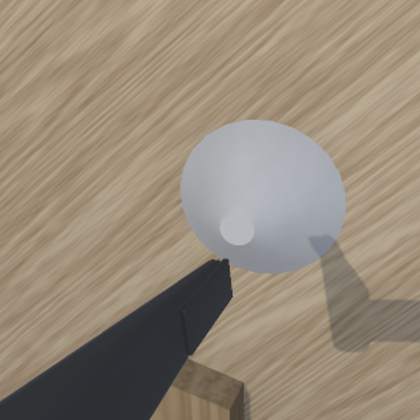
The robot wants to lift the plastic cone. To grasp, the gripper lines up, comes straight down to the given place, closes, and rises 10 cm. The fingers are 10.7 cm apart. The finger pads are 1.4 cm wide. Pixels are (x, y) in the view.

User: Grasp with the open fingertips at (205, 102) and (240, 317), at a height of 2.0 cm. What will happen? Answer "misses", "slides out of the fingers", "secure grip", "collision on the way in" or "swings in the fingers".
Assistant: slides out of the fingers
